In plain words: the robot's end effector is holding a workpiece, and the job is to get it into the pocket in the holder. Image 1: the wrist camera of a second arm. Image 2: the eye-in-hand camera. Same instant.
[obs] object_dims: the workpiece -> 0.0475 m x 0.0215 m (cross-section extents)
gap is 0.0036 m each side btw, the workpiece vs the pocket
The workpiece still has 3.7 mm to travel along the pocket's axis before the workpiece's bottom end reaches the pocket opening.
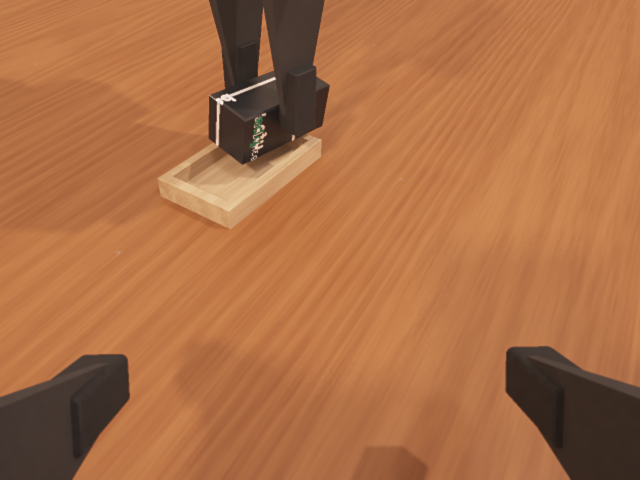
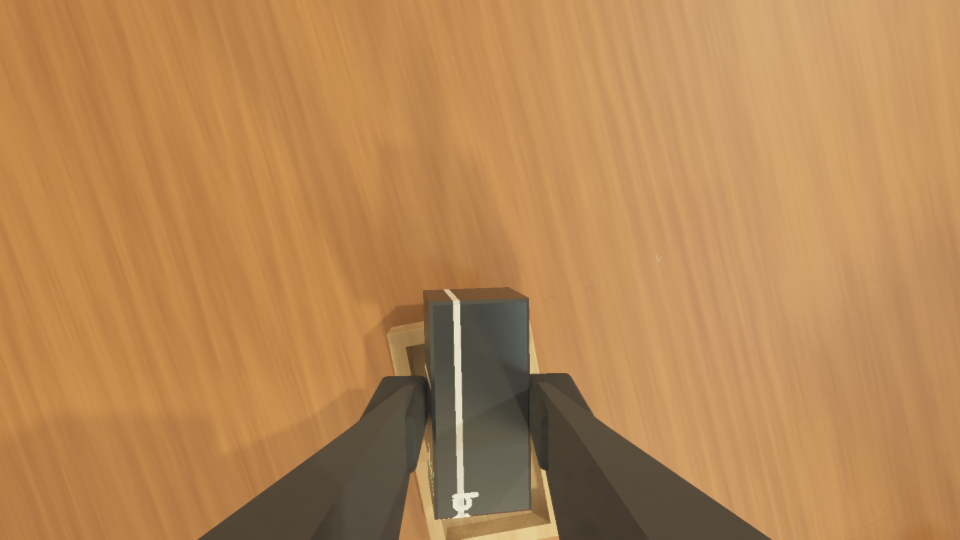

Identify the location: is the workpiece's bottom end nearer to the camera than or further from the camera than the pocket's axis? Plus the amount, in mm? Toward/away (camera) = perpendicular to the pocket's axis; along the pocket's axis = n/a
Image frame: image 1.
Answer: Further, 13 mm
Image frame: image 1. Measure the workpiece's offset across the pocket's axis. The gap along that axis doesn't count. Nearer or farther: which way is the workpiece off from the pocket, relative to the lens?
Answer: Farther
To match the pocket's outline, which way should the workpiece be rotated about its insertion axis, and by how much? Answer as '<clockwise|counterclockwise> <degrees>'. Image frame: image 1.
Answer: counterclockwise 10
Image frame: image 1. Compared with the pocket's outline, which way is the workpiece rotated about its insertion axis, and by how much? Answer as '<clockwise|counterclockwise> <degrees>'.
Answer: clockwise 10
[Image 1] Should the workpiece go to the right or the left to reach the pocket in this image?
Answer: The left
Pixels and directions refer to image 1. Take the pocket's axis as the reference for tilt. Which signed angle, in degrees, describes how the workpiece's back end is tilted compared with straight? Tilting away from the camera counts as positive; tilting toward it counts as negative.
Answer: -6°
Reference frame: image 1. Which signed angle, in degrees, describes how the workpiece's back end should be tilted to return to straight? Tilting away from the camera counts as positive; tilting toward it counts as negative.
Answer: +6°
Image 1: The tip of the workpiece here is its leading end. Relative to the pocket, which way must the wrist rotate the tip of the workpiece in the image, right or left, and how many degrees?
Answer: Right, 7 degrees
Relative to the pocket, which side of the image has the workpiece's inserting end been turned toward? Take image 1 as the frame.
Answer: Left
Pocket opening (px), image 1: (243, 157)
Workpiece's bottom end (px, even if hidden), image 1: (267, 133)
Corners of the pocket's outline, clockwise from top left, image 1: (172, 176), (257, 121), (308, 140), (227, 201)
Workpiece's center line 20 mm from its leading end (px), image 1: (271, 93)
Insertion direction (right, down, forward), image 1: [-0.02, 0.76, 0.65]
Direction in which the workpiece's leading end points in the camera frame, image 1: [-0.15, 0.69, 0.71]
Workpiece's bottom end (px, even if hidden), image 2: (467, 381)
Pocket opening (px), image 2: (479, 436)
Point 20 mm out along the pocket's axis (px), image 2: (480, 473)
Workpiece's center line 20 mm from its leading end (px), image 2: (480, 406)
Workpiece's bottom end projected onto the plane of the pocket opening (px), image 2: (467, 376)
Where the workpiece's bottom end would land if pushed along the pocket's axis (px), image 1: (267, 140)
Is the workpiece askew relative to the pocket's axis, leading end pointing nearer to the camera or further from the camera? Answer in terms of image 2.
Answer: Further
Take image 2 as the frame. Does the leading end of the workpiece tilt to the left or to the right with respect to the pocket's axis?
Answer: Left
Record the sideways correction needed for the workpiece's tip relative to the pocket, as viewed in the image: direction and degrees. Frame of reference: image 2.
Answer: Right, 9°
